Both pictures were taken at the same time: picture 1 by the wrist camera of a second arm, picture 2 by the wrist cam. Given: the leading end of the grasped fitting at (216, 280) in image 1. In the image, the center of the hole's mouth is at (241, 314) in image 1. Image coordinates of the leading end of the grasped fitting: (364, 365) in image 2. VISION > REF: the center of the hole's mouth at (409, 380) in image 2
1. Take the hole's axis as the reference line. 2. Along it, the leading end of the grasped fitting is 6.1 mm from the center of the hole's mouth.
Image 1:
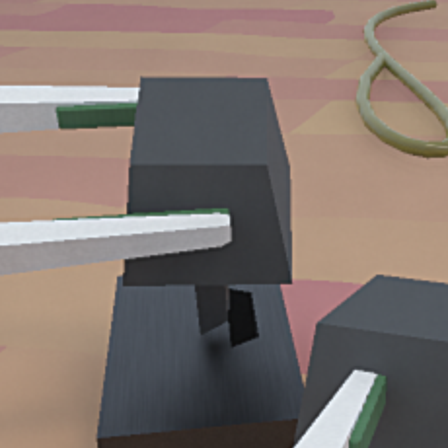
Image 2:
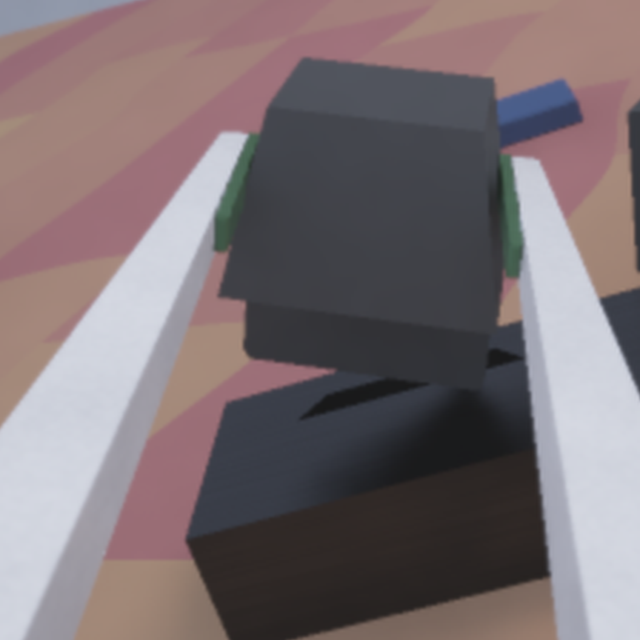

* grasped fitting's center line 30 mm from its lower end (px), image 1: (205, 158)
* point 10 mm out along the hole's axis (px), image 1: (237, 267)
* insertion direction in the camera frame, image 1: [0.00, 0.91, 0.41]
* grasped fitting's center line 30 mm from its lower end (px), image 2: (381, 155)
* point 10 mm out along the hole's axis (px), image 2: (386, 317)
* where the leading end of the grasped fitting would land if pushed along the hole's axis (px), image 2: (378, 404)
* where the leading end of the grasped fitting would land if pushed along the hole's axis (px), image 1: (219, 308)
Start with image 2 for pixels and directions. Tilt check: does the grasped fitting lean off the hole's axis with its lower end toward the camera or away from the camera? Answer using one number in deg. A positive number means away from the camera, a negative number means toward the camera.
+5
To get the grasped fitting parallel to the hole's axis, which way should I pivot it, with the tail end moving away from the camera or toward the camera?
away
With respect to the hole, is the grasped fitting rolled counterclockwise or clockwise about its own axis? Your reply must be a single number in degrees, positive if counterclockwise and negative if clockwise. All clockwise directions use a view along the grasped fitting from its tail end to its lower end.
-5
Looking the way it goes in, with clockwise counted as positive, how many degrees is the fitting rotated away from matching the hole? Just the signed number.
+5
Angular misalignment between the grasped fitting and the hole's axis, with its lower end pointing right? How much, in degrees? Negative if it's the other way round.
-23
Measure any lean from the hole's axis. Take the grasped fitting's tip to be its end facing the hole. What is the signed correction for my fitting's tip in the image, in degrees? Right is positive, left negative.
23°
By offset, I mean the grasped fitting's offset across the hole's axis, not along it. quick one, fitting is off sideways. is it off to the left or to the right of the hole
to the left
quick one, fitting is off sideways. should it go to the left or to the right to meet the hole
to the right
